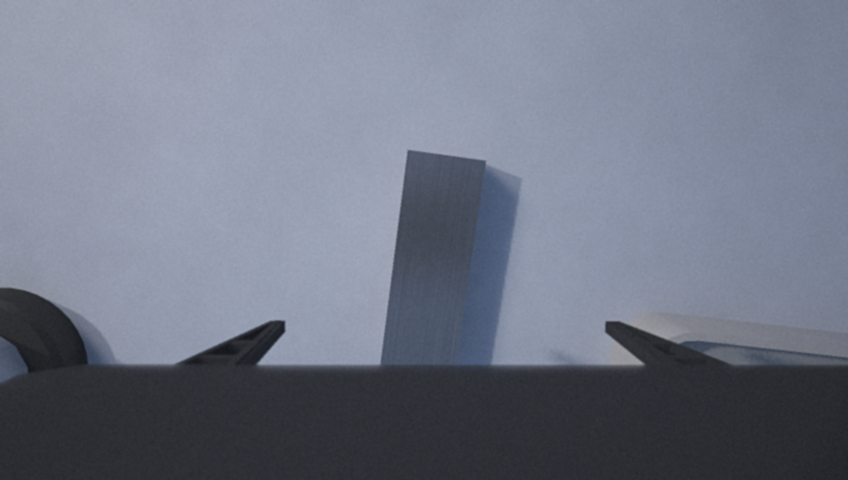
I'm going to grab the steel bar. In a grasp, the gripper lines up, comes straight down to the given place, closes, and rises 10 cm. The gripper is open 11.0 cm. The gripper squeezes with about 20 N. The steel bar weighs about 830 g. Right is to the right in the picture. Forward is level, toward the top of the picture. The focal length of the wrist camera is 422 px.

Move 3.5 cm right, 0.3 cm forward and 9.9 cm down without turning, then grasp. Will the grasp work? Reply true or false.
false

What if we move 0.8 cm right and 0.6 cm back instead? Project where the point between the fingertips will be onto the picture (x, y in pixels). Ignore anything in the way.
(467, 343)

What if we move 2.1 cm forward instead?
(446, 265)

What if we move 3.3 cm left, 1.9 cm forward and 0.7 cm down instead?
(353, 268)

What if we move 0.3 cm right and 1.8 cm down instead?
(450, 310)

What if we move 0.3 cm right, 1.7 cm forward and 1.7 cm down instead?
(450, 268)

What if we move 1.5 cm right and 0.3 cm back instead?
(489, 335)

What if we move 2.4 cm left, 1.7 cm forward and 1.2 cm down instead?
(378, 271)
